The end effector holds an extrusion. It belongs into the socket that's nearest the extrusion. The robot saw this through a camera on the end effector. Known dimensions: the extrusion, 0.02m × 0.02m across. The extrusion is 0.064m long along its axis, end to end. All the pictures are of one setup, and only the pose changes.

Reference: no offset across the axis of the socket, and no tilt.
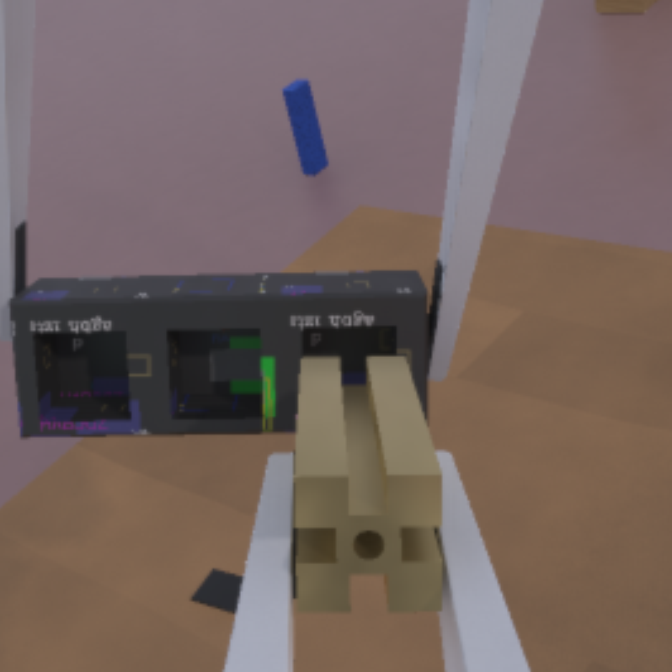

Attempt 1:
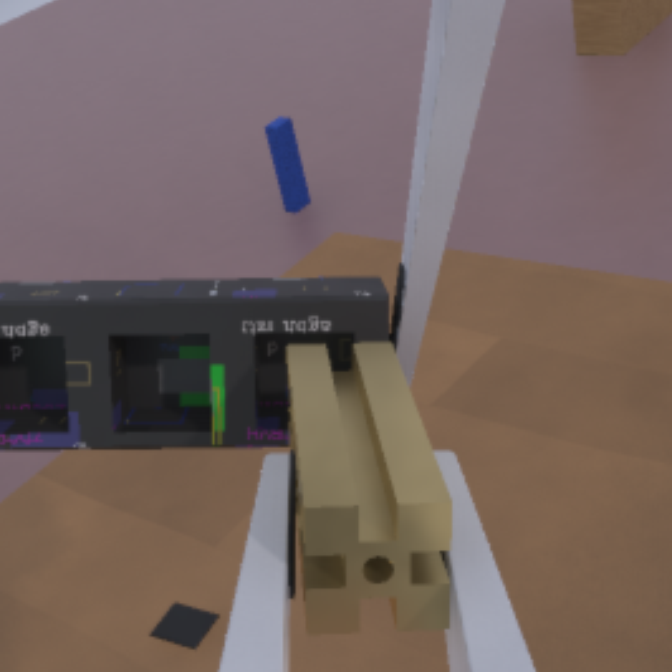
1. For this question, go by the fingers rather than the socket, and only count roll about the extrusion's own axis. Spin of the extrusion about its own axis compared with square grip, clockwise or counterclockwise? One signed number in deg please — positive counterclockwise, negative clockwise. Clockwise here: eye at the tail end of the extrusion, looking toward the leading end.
0
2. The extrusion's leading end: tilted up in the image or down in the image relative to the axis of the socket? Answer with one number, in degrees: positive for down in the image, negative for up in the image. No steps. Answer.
-8
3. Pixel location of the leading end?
(339, 392)
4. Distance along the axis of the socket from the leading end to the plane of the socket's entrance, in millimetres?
Unclear from nearly end-on: roughly 0 to 16 mm. A side view would help.

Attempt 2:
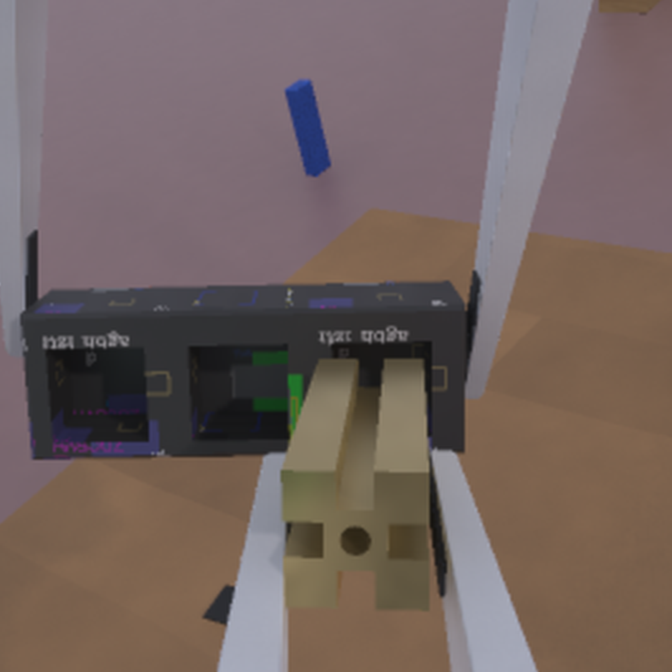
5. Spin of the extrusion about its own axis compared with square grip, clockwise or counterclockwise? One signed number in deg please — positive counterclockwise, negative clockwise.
0
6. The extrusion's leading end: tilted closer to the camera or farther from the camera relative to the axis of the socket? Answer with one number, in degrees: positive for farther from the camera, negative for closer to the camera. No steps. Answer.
2
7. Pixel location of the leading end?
(371, 409)
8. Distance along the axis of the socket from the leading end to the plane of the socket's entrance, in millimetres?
12.0 mm
